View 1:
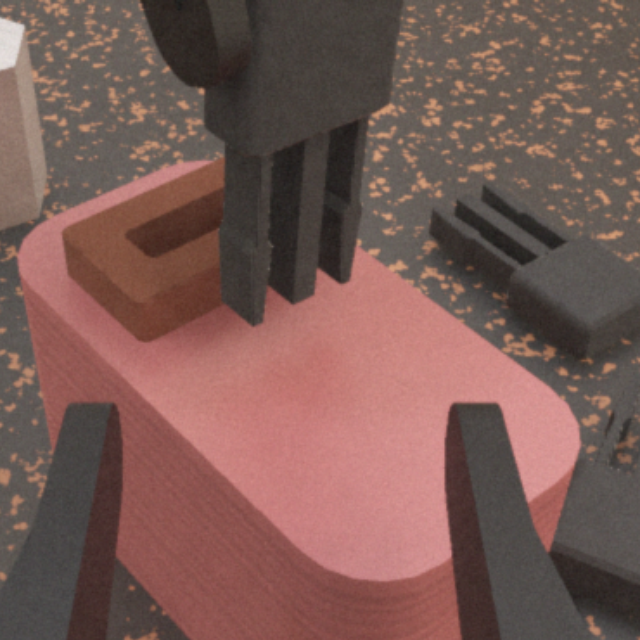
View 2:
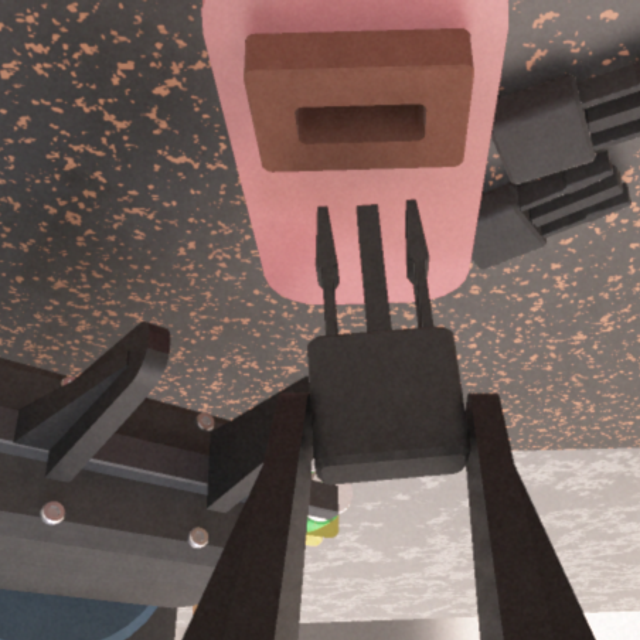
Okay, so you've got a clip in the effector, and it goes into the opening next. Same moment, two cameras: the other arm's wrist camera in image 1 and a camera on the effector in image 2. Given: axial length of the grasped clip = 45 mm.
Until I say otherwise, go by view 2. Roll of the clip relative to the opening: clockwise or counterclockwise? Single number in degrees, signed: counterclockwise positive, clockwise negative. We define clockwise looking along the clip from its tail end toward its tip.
0
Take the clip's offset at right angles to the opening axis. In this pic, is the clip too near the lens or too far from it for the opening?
Too far
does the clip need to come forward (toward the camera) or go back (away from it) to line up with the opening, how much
forward, 20 mm
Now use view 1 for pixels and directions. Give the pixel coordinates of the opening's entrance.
(192, 220)
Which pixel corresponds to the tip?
(286, 290)
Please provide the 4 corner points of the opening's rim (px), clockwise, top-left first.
(121, 233), (230, 183), (261, 207), (151, 260)
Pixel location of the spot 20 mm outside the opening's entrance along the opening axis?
(186, 91)
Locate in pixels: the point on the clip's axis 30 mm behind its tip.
(302, 75)
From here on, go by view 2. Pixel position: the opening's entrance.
(361, 124)
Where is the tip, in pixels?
(367, 215)
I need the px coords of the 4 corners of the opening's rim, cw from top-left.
(293, 107), (427, 103), (424, 140), (299, 144)
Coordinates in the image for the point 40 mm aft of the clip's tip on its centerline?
(389, 435)
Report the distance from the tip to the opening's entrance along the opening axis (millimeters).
1 mm
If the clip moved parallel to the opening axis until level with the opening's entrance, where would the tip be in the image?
(367, 212)
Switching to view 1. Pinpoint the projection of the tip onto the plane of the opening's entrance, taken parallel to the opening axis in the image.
(286, 293)
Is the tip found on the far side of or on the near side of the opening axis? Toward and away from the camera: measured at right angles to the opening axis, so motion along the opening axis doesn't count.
Near side
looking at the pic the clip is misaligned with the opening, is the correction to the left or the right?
to the left
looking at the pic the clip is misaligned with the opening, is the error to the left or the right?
to the right
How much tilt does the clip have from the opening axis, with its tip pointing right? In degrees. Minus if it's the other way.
-2
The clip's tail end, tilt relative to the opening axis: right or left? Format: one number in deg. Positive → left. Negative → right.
-2
